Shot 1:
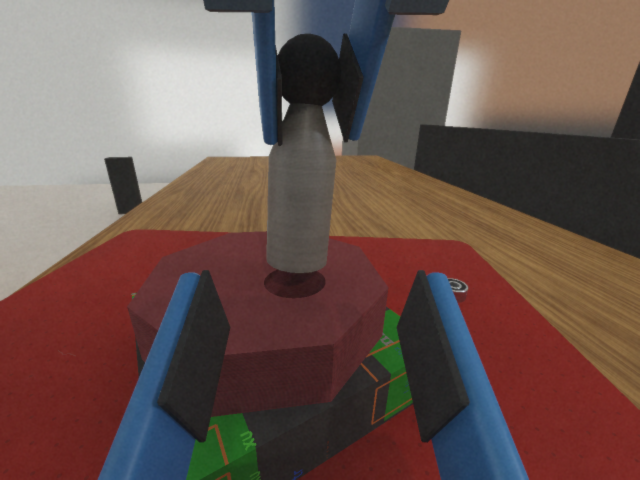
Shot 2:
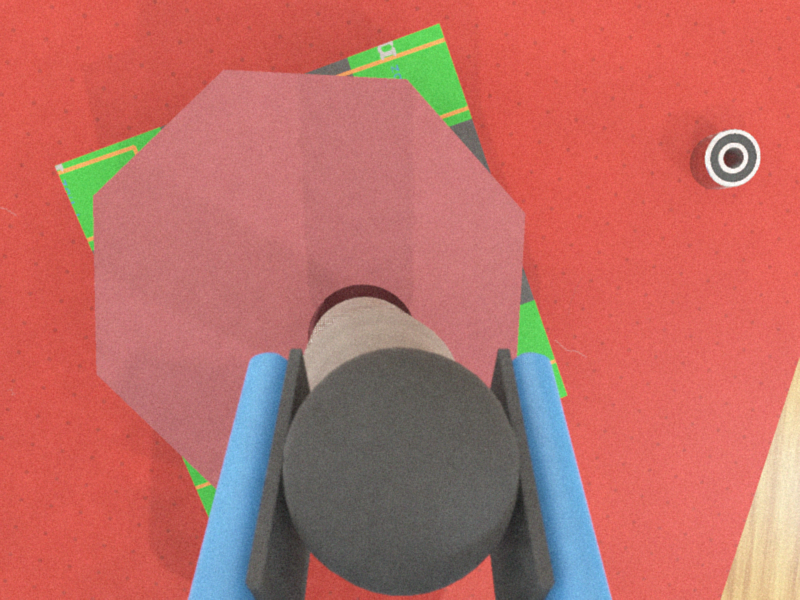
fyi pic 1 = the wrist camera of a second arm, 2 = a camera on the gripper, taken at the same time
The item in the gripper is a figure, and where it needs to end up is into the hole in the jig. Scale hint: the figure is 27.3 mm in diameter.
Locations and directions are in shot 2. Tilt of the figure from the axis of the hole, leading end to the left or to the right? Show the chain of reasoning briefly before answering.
Leading end at (364,352)
50 mm back along its center line: (381,403)
If it were straight, that would be at (358,417)
The difference has a component of 23.3 px to the right
At about 6.58 px/mm, that's 23.3 / 6.58 = 3.5 mm
Its tail end leans asin(3.5 / 50) = 4° that way, so its leading end points to the left
Answer: left

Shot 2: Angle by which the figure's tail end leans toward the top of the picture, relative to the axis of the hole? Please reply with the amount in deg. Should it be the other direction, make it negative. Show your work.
Leading end at (364,352)
50 mm back along its center line: (381,403)
If it were straight, that would be at (358,417)
The difference has a component of 13.2 px toward the top of the picture
At about 6.4 px/mm, that's 13.2 / 6.4 = 2.1 mm
Its tail end leans asin(2.1 / 50) = 2° that way, so its leading end points toward the bottom of the picture
Answer: +2

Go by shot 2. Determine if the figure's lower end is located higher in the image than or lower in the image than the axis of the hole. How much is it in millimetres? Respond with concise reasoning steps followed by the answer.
Leading end at (364,352), hole at (362,338)
Gap along the axis ≈ 11.4 mm
Pushed straight in, it lands at (365,343)
Its miss has a component of 5.2 px toward the bottom of the picture
Scale that way ≈ 3.7 px/mm
Offset = 5.2 / 3.7 = 1.4 mm
Answer: 1.4 mm lower

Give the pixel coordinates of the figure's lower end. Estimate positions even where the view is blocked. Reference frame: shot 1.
(296,260)

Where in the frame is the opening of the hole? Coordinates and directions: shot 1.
(294,280)

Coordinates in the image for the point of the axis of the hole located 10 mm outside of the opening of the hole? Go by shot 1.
(294,262)

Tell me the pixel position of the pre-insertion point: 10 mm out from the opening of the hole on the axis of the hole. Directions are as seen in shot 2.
(361,345)

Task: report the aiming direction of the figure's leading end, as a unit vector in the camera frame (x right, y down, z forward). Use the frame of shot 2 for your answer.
[-0.12, -0.06, 0.99]

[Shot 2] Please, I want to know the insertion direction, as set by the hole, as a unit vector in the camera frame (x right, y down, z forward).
[-0.05, -0.10, 0.99]

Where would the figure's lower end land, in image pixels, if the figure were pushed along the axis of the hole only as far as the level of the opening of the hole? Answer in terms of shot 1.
(297,282)

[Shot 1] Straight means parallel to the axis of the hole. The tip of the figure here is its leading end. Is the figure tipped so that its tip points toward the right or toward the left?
Its tip points toward the left.

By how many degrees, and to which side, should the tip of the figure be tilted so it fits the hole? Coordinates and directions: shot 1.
4° to the right
